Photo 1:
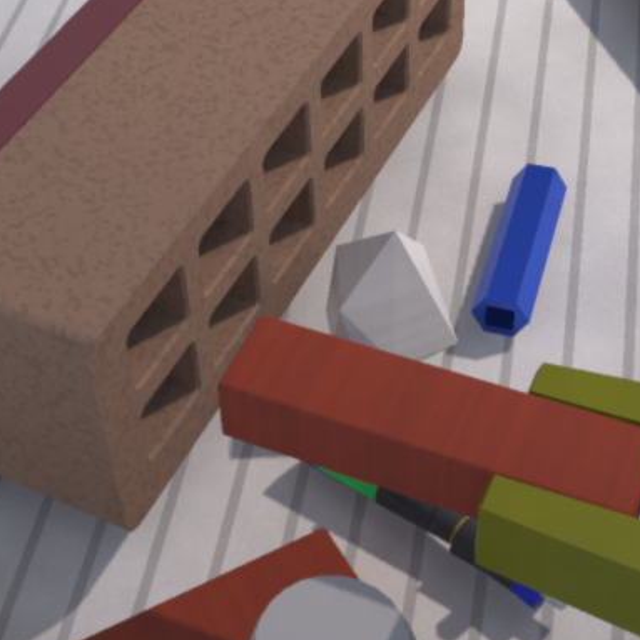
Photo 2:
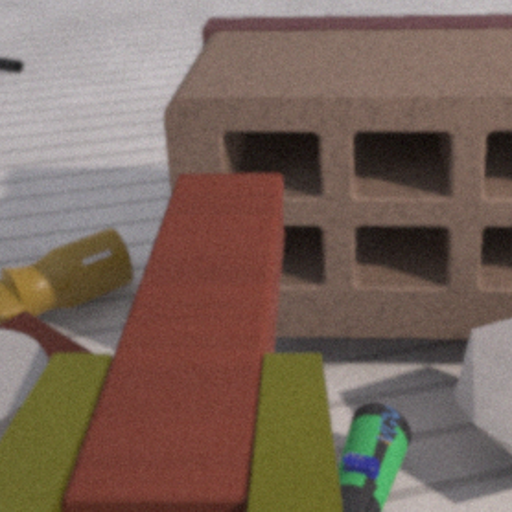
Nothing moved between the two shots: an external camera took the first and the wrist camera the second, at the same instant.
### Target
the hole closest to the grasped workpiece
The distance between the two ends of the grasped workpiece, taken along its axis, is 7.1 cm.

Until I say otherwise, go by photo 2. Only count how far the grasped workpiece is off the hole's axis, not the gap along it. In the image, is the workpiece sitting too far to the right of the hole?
No

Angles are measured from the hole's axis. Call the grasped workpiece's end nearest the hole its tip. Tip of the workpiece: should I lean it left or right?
Right.

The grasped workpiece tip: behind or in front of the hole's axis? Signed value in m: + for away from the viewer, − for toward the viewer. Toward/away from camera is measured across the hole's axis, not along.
-0.0004

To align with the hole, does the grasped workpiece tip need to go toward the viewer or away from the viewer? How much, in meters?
away, 0.0004 m

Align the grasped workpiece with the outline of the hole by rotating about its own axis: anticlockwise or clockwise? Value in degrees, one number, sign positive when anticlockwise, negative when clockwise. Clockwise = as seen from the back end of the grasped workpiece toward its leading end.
+2

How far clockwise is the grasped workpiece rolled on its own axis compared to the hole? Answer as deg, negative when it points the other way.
+2

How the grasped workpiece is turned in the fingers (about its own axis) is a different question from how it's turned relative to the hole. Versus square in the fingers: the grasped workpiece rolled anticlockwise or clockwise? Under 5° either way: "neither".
neither
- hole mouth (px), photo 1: [159, 327]
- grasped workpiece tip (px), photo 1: [241, 373]
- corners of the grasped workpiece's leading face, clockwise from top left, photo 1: [261, 311], [265, 363], [221, 436], [215, 385]
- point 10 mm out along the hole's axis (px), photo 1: [205, 344]
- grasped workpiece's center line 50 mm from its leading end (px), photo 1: [513, 459]
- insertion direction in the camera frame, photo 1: [-0.87, -0.29, 0.41]
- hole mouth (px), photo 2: [271, 166]
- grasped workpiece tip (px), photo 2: [231, 206]
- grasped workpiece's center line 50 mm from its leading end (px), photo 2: [190, 402]
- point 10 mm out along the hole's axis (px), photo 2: [265, 189]
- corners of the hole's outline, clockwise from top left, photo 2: [221, 133], [318, 133], [320, 198], [226, 198]
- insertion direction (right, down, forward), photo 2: [0.05, -0.34, 0.94]
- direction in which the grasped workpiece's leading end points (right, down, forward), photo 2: [0.00, -0.34, 0.94]
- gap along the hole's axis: 0.0204 m
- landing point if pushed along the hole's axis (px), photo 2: [247, 158]
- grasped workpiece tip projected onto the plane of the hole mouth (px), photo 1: [145, 338]
